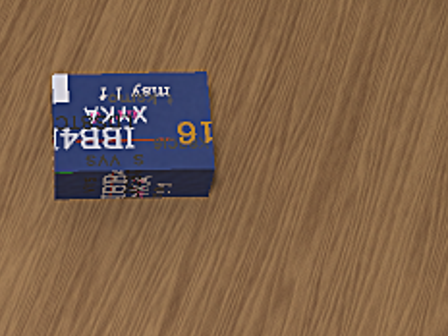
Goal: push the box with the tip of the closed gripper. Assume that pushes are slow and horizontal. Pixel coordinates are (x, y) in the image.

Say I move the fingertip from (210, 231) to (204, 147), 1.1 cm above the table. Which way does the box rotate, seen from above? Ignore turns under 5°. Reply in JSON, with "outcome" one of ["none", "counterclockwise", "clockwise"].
{"outcome": "counterclockwise"}
